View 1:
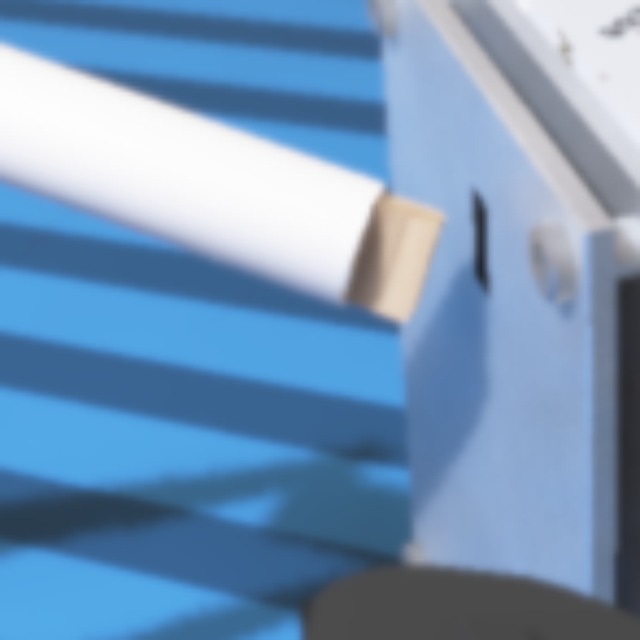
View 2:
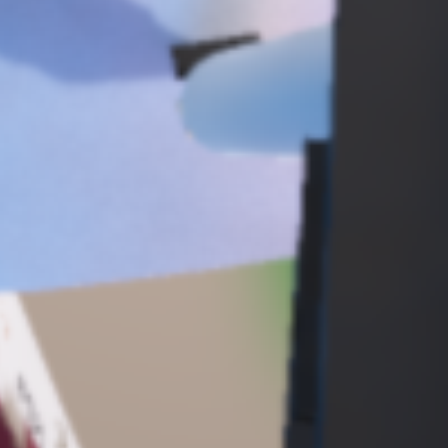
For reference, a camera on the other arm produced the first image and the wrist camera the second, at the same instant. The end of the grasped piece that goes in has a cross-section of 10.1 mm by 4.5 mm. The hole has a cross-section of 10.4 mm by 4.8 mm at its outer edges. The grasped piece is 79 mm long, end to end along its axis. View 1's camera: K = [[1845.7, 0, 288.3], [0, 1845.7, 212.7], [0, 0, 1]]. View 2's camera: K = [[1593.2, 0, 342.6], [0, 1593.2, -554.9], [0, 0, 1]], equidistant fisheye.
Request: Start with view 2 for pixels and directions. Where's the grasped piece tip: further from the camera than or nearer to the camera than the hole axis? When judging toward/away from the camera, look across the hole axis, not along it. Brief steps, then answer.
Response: View 2: tip at [222, 104], hole at [217, 56]
View 1: tip at [427, 268], hole at [480, 241]
Let g be the gap along the axis, d the offset away from view 2's camera, and s the offset to the right in view 2
s ≈ 0.0 mm
In view 2 it looks 5.4 mm out along the axis: 0.49 g + 0.87 d = 5.4
In view 1 it looks 5.4 mm out along the axis: 0.97 g - 0.19 d - 0.14 s = 5.4
Solving: g = 6.1 mm, d = 2.8 mm
Answer: Further

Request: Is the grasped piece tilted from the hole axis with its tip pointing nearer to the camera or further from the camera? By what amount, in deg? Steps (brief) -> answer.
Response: Tip at [222, 104]
30 mm back along its center line: [299, 95]
If it were straight, that would be at [236, 262]
The difference has a component of 131.5 px nearer to the camera
At about 8.62 px/mm, that's 131.5 / 8.62 = 15.3 mm
Its rear end leans asin(15.3 / 30) = 31° that way, so its tip points further from the camera
Answer: Further, 31°

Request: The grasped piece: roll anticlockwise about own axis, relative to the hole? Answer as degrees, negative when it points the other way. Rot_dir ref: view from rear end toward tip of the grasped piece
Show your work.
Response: Across its tip, its midline runs from [215, 87] to [228, 122]
Matched to the hole, that would run from [217, 86] to [226, 123]
So it's rolled about 8° anticlockwise
Answer: 8

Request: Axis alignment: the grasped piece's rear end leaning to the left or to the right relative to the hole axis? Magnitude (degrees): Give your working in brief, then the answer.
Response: Tip at [222, 104]
30 mm back along its center line: [299, 95]
If it were straight, that would be at [236, 262]
The difference has a component of 77.9 px to the right
At about 10.74 px/mm, that's 77.9 / 10.74 = 7.3 mm
Its rear end leans asin(7.3 / 30) = 14° that way, so its tip points to the left
Answer: Right, 14°
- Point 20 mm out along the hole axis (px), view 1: [277, 276]
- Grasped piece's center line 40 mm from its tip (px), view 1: [45, 130]
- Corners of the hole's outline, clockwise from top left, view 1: [471, 182], [486, 205], [489, 300], [475, 275]
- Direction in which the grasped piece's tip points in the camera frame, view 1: [0.93, 0.34, -0.17]
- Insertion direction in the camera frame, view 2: [-0.11, -0.13, 0.99]
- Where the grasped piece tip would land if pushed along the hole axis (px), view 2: [219, 77]
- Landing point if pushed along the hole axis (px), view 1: [489, 257]

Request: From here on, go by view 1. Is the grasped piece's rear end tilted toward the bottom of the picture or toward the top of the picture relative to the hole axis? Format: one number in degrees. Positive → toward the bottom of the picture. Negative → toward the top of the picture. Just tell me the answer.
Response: -30
